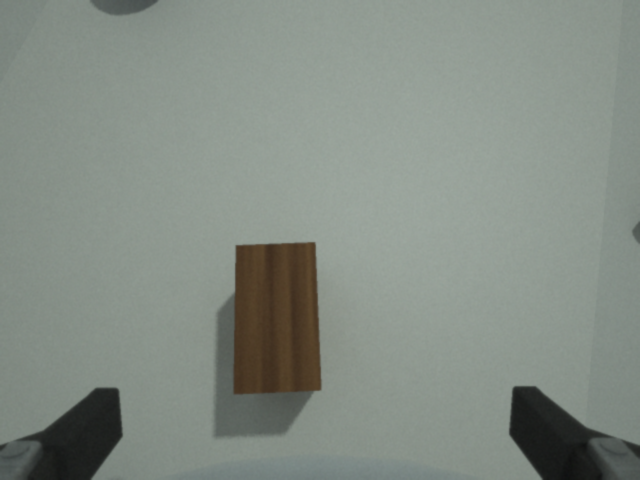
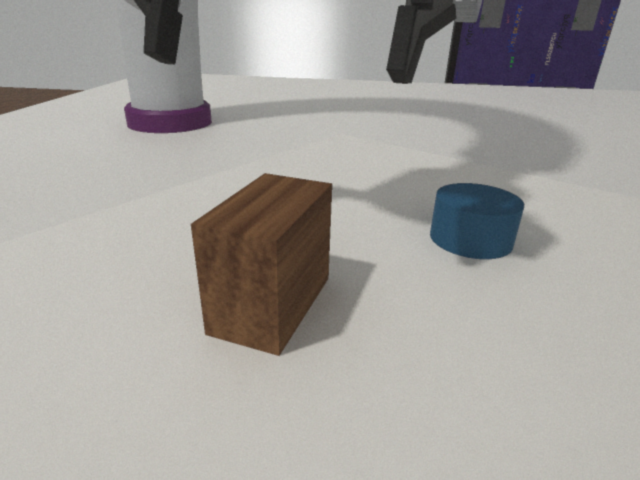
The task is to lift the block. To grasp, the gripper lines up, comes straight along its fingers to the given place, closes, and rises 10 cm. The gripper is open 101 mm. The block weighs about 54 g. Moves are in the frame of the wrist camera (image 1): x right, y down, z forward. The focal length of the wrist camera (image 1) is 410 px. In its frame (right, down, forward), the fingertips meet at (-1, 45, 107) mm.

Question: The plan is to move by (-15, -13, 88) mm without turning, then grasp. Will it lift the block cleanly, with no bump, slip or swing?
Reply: Yes.

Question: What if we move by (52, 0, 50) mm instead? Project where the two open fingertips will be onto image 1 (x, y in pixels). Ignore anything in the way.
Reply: (320, 357) and (584, 356)

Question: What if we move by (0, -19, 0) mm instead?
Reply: (121, 337) and (509, 336)

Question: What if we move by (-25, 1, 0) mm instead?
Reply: (27, 415) and (415, 413)
